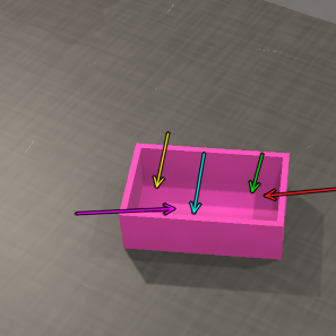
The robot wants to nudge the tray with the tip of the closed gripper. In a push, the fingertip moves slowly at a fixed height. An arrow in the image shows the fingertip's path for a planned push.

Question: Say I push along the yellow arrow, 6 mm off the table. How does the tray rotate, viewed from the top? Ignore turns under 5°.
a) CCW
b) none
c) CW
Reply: a
